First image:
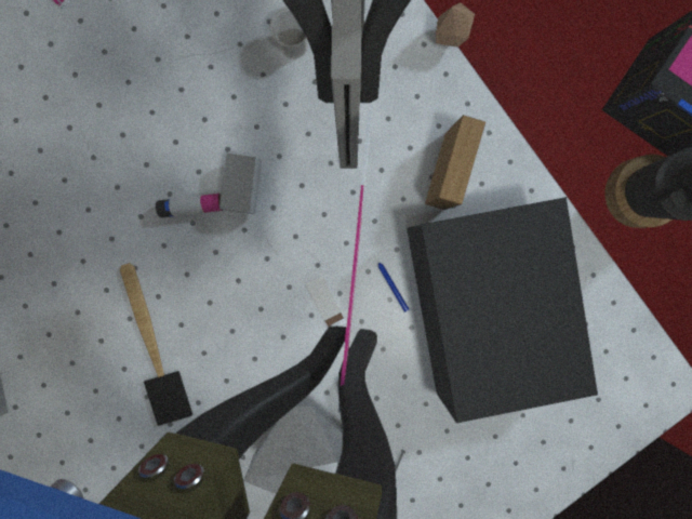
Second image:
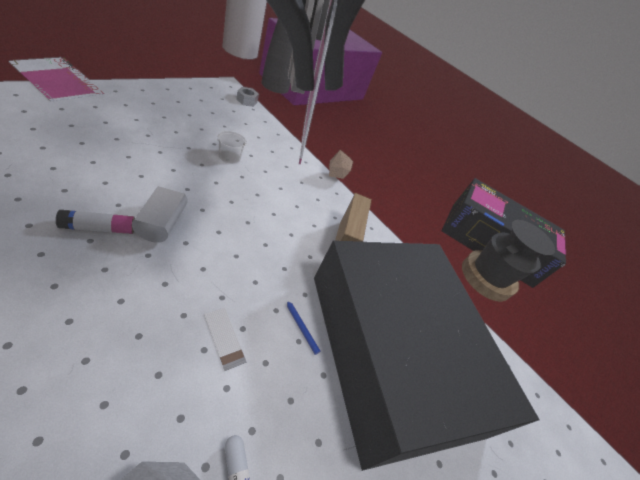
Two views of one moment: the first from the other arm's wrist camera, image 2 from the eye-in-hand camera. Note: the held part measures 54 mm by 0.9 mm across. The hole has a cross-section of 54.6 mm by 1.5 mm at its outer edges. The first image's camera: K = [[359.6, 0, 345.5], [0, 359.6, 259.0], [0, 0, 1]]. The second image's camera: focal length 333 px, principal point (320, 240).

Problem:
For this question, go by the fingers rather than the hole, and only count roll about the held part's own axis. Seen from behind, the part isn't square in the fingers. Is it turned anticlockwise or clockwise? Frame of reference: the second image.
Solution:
clockwise

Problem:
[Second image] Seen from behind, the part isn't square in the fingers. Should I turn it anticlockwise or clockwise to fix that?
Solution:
anticlockwise

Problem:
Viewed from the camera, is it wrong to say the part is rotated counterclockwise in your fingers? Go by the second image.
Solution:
Yes

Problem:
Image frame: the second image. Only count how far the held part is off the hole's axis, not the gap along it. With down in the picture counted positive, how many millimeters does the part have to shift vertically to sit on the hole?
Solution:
-9.9 mm

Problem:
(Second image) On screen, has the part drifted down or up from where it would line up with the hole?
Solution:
Down

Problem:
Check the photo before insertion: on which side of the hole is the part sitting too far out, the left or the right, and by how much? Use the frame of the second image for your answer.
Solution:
The right, 4.9 mm

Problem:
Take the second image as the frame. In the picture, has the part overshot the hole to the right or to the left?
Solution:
It has overshot to the right.

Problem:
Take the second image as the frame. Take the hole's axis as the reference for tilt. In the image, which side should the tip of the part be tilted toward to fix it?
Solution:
Left

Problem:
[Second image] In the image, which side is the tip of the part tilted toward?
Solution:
Right
